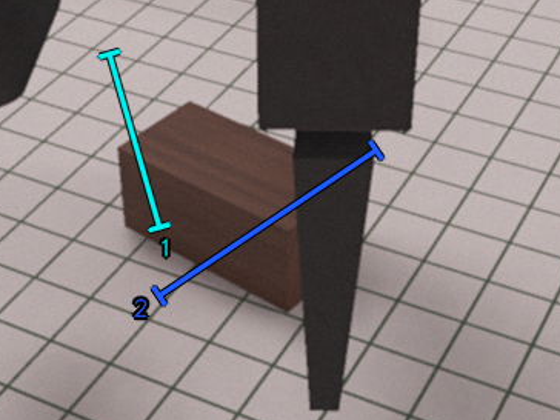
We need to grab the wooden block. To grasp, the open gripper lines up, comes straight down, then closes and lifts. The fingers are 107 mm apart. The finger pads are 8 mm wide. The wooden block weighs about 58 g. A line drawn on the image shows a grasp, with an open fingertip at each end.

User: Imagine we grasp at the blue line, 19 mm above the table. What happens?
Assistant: It's held firmly, and lifts cleanly.
